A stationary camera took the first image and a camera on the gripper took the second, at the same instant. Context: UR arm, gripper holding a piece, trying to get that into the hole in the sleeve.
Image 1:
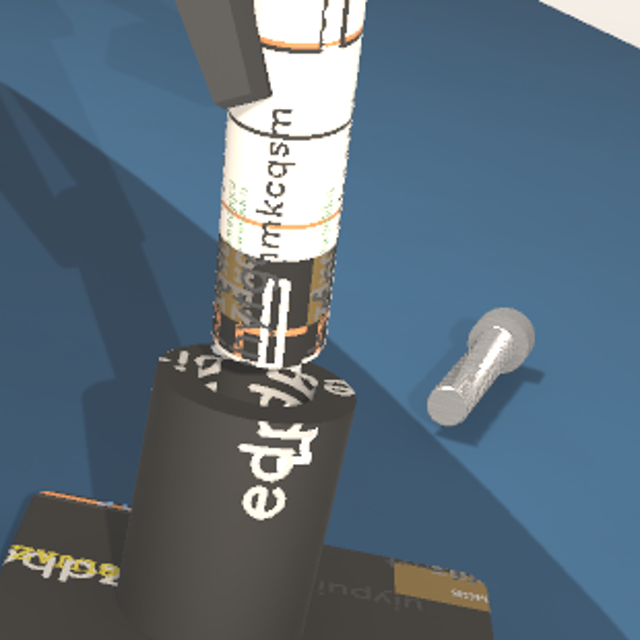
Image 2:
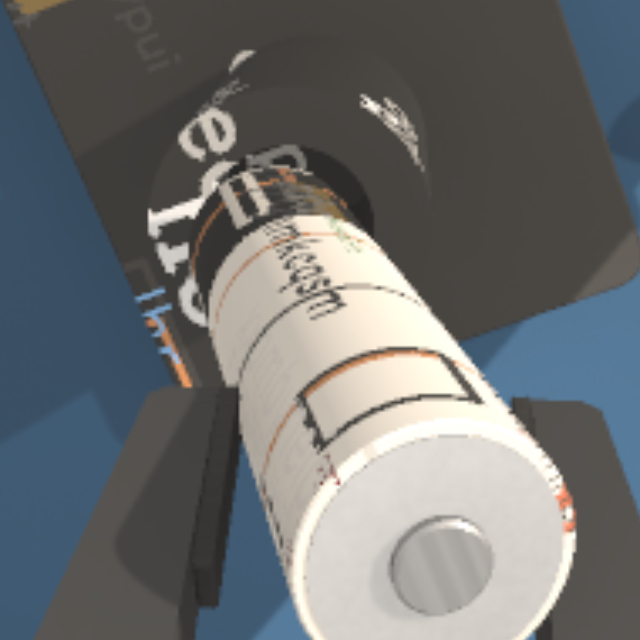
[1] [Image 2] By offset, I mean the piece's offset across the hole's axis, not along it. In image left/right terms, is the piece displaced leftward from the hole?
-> Yes
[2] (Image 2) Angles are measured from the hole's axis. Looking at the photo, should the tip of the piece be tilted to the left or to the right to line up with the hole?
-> To the right.
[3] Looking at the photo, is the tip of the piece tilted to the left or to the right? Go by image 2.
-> To the left.
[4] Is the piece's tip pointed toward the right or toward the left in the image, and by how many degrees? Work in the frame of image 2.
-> Toward the left, 14°
